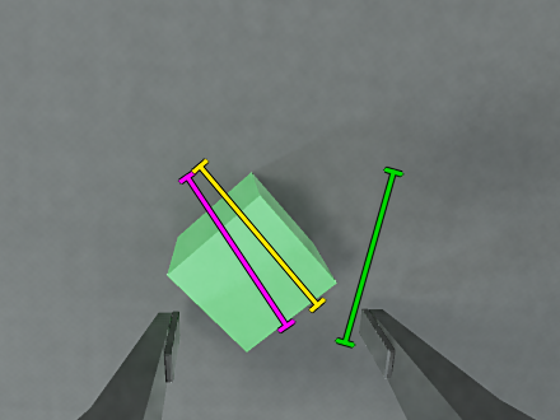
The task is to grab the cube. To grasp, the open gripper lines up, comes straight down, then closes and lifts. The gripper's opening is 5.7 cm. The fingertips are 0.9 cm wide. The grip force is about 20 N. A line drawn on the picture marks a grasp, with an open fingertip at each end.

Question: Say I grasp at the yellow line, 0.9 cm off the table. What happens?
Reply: It's held firmly, and lifts cleanly.
